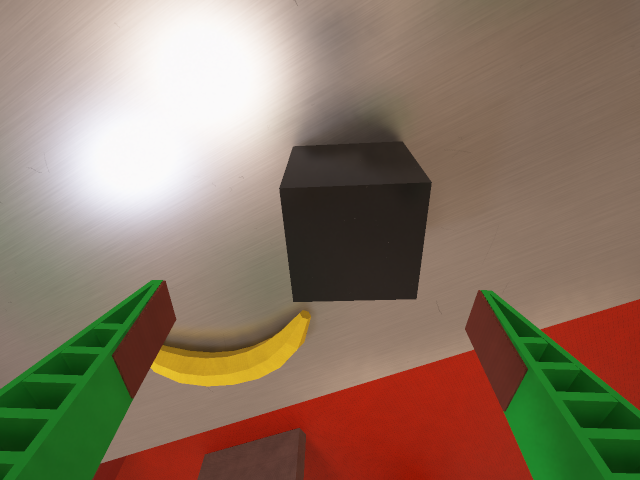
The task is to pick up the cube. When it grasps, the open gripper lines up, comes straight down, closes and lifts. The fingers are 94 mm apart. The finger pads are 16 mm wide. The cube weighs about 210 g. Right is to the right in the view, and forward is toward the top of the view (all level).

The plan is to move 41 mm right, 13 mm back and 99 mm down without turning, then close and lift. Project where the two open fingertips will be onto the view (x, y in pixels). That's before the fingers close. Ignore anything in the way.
[313, 204] and [474, 209]

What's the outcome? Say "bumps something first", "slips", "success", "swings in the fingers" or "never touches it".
bumps something first
